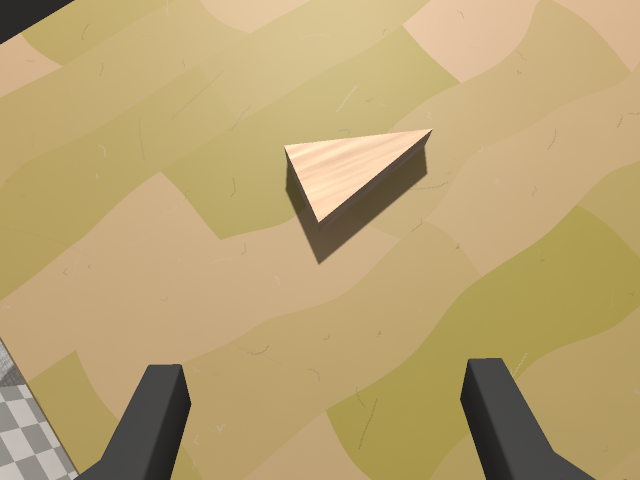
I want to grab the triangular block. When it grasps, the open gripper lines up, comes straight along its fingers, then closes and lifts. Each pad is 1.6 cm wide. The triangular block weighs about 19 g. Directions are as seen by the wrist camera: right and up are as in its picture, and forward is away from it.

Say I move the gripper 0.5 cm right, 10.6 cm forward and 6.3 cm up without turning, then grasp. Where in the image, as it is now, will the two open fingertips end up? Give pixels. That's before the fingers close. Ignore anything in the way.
(257, 194) and (409, 191)

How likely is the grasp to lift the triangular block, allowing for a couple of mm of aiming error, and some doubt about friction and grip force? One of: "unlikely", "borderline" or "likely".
borderline
